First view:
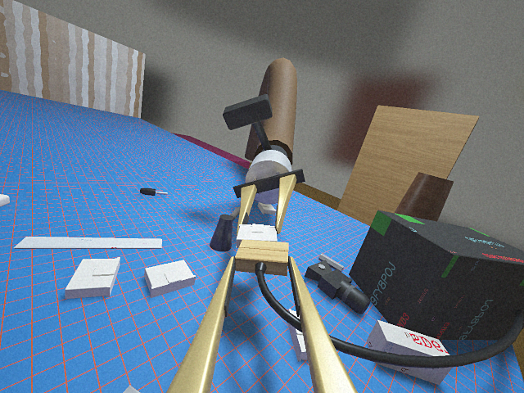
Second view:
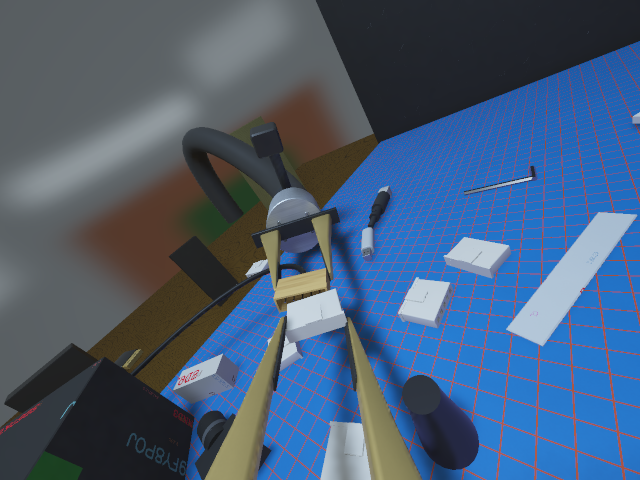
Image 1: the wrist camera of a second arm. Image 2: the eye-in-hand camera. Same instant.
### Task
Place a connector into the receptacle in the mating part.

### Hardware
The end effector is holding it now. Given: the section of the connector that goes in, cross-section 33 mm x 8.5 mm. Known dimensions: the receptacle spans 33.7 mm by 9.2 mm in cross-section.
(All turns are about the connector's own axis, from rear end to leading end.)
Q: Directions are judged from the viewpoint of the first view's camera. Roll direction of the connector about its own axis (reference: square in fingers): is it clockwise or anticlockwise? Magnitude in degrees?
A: 19 deg clockwise
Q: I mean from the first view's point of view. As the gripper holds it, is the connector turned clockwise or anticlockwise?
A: Clockwise
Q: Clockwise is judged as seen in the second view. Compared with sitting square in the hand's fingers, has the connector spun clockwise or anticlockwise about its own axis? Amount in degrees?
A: 19 deg anticlockwise
